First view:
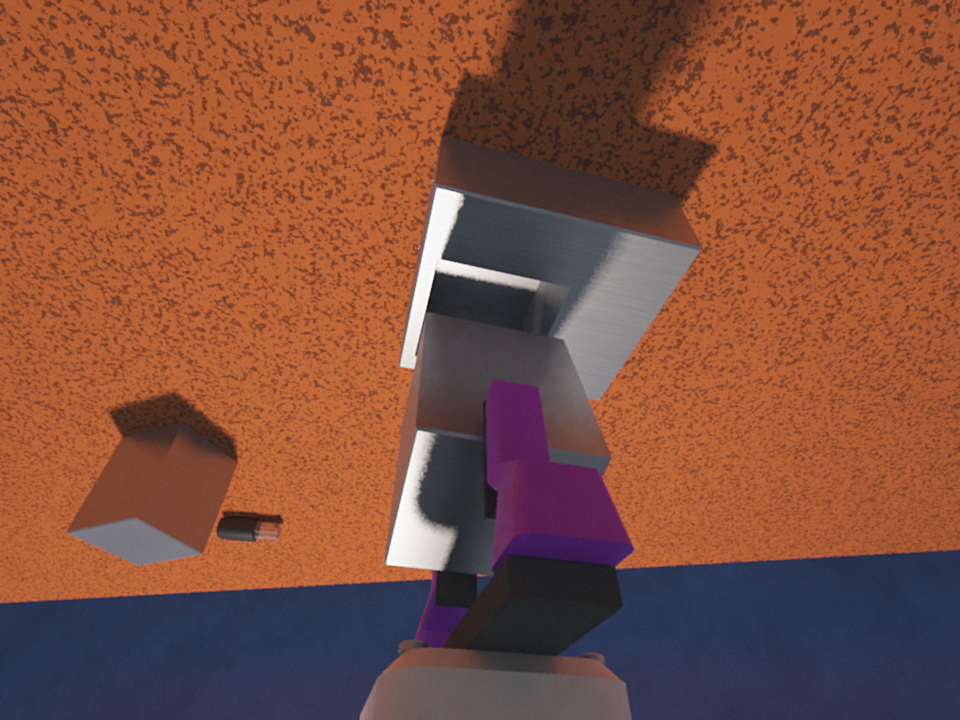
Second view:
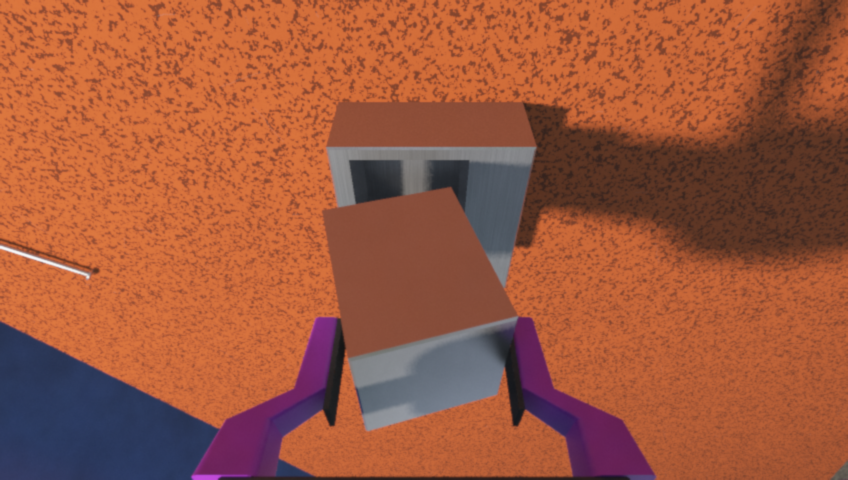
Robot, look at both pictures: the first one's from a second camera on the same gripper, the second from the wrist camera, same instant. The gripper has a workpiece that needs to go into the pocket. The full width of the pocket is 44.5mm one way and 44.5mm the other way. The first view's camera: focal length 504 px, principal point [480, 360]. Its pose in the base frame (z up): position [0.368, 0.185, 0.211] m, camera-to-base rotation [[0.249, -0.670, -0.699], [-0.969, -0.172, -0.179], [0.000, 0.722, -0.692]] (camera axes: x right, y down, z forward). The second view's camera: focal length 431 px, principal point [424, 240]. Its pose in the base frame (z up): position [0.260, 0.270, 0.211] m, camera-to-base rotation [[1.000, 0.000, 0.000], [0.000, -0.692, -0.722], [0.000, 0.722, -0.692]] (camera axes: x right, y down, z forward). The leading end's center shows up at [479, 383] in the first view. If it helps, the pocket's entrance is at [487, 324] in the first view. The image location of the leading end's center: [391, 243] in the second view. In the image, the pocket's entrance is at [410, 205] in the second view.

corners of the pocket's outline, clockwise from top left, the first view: [436, 259], [570, 287], [528, 375], [414, 355]
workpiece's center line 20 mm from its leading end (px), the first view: [482, 420]
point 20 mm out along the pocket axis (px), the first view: [488, 365]
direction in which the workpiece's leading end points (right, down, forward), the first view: [-0.05, -0.51, 0.86]
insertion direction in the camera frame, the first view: [0.00, -0.72, 0.69]
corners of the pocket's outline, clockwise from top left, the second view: [348, 159], [469, 159], [461, 242], [361, 242]
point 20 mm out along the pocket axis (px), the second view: [409, 240]
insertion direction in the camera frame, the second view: [0.00, -0.72, 0.69]
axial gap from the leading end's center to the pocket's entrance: 22.3 mm
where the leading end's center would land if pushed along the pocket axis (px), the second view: [394, 202]
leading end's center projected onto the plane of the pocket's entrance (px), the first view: [479, 336]

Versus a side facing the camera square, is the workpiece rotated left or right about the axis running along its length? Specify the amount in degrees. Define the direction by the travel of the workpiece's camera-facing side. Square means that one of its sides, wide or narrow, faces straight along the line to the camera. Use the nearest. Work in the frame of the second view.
right, 9 deg

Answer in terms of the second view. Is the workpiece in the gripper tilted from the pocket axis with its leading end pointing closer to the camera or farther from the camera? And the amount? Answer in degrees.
farther, 2 deg

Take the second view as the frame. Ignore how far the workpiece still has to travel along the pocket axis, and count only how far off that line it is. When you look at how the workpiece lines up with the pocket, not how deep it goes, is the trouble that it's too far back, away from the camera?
No

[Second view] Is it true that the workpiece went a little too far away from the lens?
No

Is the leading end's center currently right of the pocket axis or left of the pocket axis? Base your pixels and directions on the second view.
left
